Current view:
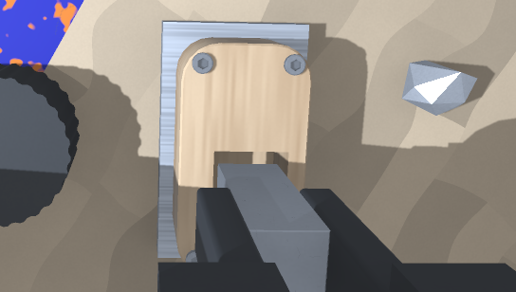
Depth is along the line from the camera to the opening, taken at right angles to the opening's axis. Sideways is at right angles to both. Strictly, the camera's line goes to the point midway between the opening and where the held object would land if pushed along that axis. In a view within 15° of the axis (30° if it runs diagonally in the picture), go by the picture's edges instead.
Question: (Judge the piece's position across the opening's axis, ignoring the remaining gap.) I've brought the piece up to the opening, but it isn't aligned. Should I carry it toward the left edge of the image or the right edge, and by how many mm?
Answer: The right edge, 1.5 mm

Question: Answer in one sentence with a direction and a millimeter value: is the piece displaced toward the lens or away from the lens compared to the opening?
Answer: It is displaced 0.9 mm toward the lens.

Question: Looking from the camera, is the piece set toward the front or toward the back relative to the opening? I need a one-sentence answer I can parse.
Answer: It is set toward the front.
